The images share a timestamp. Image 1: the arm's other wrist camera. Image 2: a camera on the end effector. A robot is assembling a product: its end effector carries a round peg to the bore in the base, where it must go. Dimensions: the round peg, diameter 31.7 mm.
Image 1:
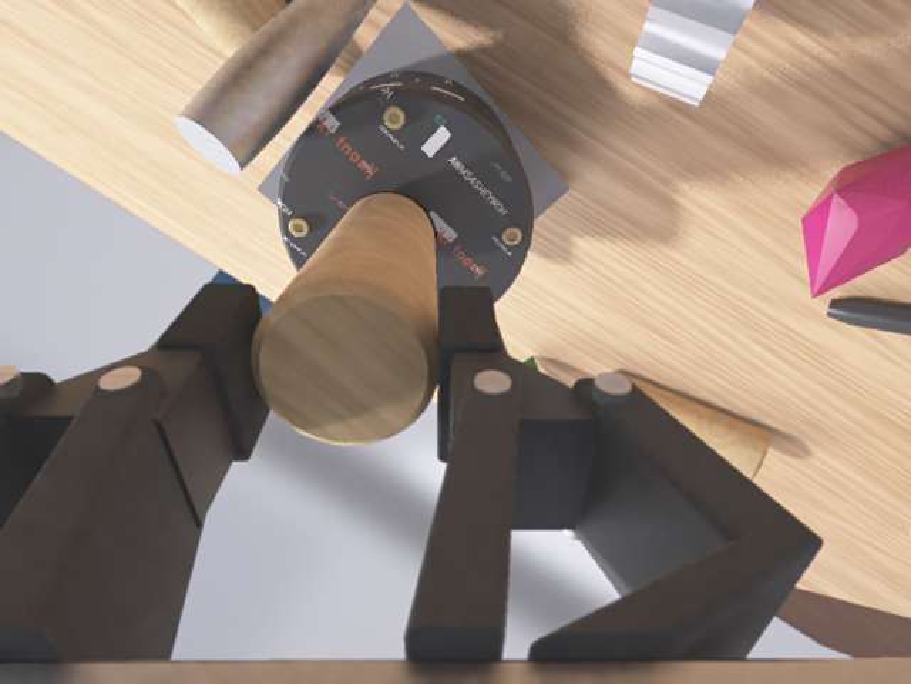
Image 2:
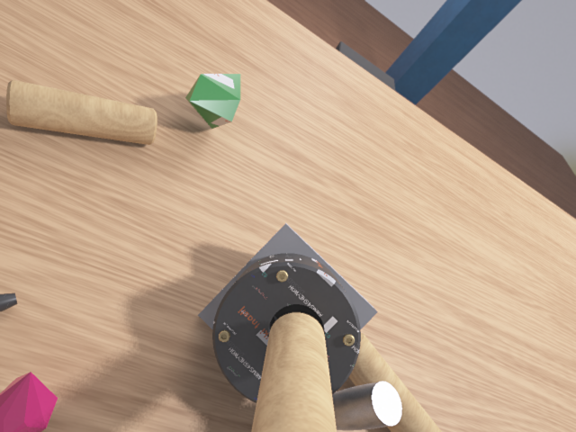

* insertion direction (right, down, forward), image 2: [0.01, -0.01, 1.00]
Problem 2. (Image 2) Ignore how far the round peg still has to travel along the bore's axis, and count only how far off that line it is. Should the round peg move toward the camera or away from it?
toward
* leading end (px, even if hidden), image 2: (296, 336)
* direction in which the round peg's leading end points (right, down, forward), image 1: [-0.05, -0.41, 0.91]
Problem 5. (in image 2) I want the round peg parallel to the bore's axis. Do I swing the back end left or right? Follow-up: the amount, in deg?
right, 2°
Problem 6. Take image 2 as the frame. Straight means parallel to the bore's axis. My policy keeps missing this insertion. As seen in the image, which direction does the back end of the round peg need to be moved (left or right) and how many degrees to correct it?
Right, 2 degrees
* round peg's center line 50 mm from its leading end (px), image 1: (373, 285)
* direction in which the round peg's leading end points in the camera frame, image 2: [0.04, -0.18, 0.98]
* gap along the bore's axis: 3.9 mm
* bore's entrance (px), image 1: (389, 238)
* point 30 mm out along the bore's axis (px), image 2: (297, 354)
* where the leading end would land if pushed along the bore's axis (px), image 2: (296, 334)
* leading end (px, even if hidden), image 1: (388, 239)
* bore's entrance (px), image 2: (296, 332)
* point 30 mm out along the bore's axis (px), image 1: (380, 277)
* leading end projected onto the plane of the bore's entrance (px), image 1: (389, 235)
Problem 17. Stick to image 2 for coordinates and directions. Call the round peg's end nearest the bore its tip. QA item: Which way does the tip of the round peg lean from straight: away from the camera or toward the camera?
The tip leans 10° toward the camera.
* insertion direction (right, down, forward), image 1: [-0.01, -0.56, 0.83]
